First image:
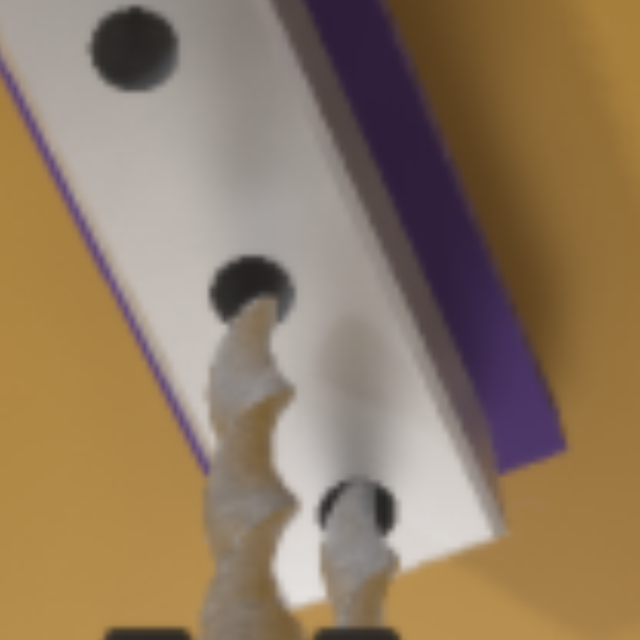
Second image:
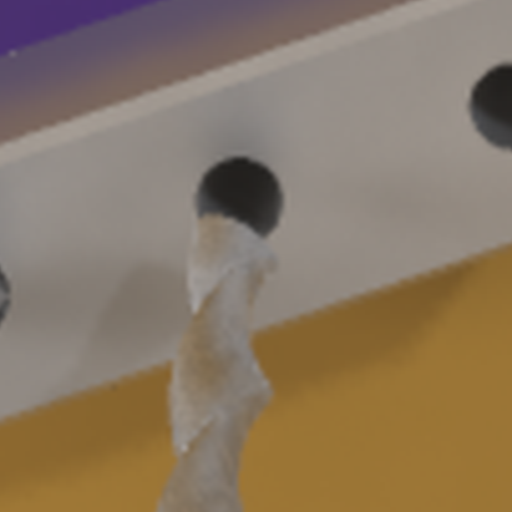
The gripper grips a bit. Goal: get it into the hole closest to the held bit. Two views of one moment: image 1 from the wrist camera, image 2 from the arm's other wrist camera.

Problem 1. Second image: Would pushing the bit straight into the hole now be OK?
Yes. It's lined up and straight, so push it straight in.
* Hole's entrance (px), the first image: (252, 294)
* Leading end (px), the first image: (252, 329)
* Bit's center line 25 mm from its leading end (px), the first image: (252, 454)
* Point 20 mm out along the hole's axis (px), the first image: (252, 386)
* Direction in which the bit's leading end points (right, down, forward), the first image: [0.00, -0.50, 0.87]
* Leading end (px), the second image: (235, 243)
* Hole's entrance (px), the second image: (239, 201)
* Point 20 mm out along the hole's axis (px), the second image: (229, 311)
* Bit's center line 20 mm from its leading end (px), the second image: (224, 364)
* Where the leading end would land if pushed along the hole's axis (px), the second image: (239, 201)
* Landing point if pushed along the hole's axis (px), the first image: (252, 294)
